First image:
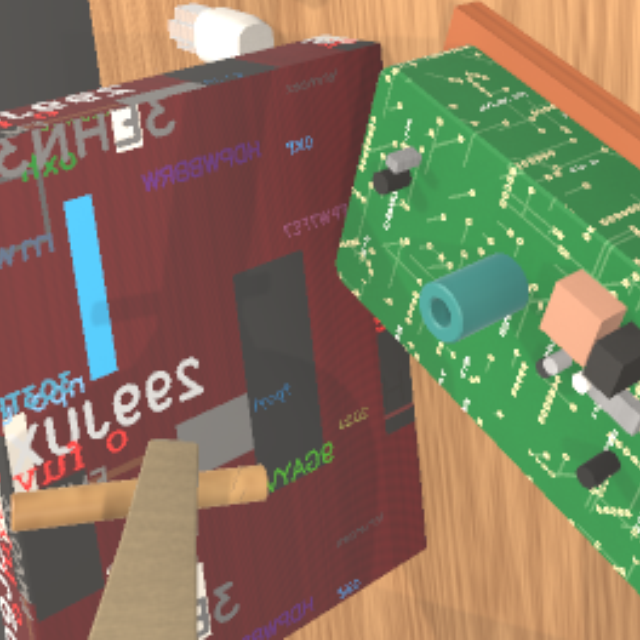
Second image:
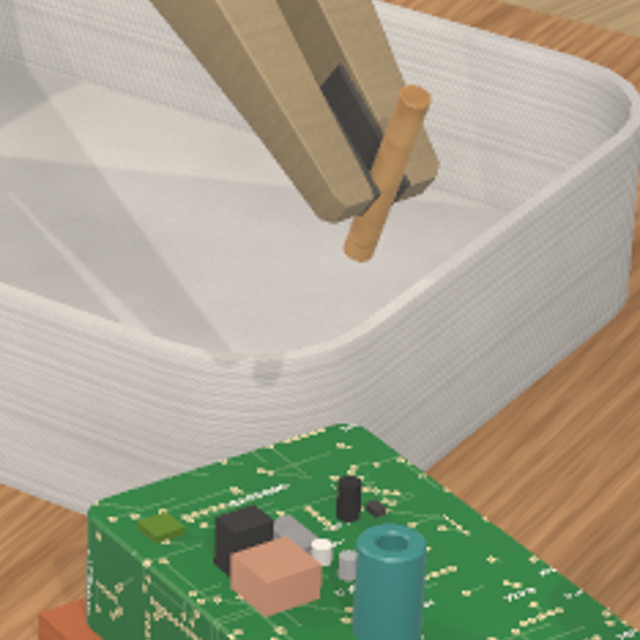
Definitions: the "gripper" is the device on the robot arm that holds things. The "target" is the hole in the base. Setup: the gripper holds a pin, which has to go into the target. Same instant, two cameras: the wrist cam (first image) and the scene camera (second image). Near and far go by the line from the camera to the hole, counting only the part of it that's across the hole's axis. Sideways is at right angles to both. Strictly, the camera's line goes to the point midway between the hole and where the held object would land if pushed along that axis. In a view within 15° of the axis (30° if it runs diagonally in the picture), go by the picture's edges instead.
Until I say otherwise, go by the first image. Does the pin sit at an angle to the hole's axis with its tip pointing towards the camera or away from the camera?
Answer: towards
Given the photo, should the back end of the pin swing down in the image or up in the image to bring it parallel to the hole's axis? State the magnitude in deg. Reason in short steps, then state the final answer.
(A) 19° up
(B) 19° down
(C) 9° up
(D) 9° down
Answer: Tip at [264, 482]
30 mm back along its center line: [34, 509]
If it were straight, that would be at [57, 590]
The difference has a component of 82.6 px up in the image
At about 8.45 px/mm, that's 82.6 / 8.45 = 9.8 mm
Its back end leans asin(9.8 / 30) = 19° that way, so its tip points down in the image
Answer: B
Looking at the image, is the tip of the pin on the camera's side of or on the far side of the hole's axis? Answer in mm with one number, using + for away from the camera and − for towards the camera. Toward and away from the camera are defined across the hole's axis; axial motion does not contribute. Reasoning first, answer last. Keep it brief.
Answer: The first image: tip at [264, 482], hole at [439, 313]
The second image: tip at [357, 251], hole at [392, 541]
Let g be the gap along the axis, d the offset away from the first image's camera, and s the offset downward in the first image
s ≈ 10.7 mm
In the first image it looks 31.2 mm out along the axis: 0.8 g + 0.6 d - 0.02 s = 31.2
In the second image it looks -7.6 mm across the axis (right is positive): 0.99 d - 0.12 s = -7.6
Solving: g = 44.1 mm, d = -6.4 mm
Answer: -6.4
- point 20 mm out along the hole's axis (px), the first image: [345, 357]
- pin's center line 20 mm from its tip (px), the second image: [392, 158]
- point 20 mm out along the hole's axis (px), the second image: [399, 427]
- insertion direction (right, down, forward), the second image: [-0.01, 0.85, 0.52]
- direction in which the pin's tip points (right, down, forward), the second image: [-0.20, 0.62, 0.76]
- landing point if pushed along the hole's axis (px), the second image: [344, 504]
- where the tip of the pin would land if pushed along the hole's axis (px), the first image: [489, 364]
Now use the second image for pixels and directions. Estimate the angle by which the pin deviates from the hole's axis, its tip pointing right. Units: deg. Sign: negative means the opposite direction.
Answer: -12
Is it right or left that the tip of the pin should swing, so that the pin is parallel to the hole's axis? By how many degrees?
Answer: 12° right
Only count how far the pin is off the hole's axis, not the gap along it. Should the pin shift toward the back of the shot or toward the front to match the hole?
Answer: Toward the front
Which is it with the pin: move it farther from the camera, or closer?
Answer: Move it closer to the camera, 9.9 mm.
